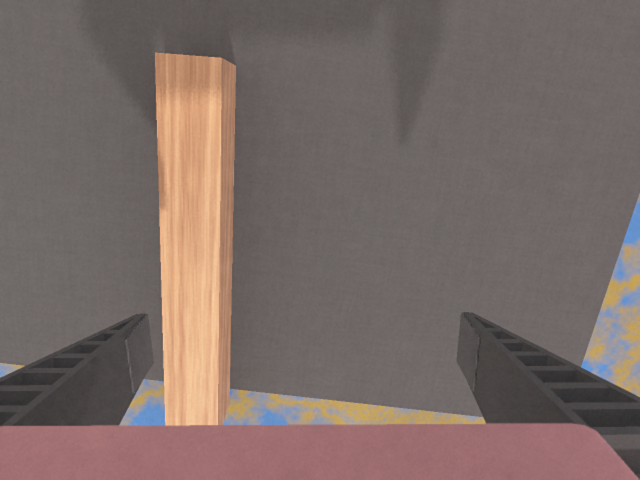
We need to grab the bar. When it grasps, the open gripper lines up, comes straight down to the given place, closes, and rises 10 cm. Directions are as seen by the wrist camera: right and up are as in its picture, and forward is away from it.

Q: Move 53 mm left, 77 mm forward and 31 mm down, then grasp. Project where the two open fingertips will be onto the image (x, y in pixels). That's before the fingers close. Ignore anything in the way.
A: (102, 368) and (299, 367)

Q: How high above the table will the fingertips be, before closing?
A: 12 mm

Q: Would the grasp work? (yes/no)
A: yes
